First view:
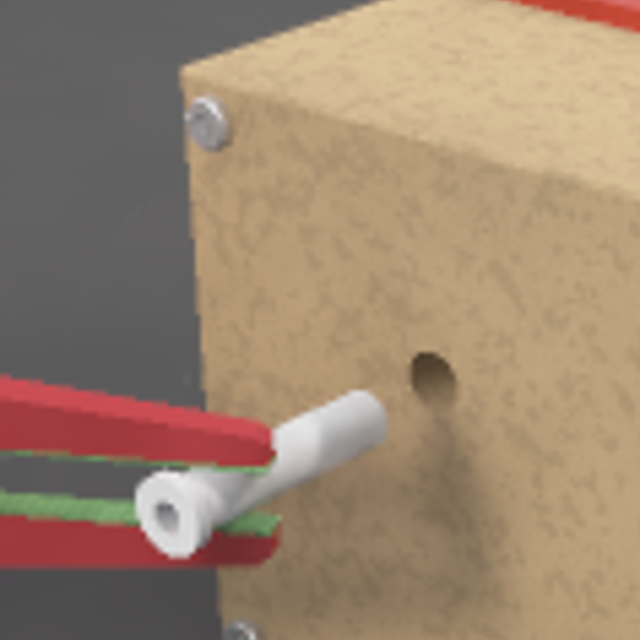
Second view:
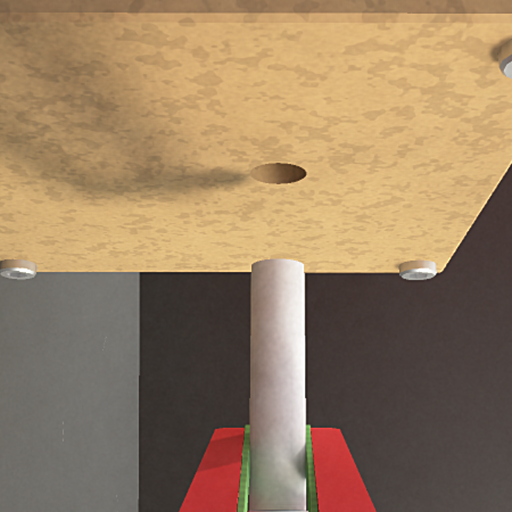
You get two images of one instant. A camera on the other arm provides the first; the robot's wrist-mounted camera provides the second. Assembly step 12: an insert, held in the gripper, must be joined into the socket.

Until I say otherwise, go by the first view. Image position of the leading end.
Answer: (366, 418)
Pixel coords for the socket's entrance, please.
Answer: (433, 382)
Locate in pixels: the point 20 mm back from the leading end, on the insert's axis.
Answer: (246, 477)
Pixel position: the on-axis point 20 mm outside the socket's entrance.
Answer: (320, 438)
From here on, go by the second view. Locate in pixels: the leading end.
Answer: (277, 266)
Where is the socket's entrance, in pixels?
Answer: (278, 173)
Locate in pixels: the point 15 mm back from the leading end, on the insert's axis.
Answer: (277, 382)
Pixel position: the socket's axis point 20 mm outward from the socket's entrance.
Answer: (277, 321)
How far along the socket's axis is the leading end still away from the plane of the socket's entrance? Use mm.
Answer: 12.6 mm
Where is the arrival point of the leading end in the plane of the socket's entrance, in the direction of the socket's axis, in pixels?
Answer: (277, 174)
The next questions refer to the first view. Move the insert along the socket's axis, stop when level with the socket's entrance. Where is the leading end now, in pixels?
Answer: (436, 383)
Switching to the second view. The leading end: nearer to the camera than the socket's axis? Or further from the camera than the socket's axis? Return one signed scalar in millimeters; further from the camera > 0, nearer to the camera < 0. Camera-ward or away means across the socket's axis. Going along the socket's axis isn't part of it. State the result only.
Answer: +0.4
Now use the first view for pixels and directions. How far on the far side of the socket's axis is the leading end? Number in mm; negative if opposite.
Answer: -0.3
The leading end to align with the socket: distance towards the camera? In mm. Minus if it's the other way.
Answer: -0.3
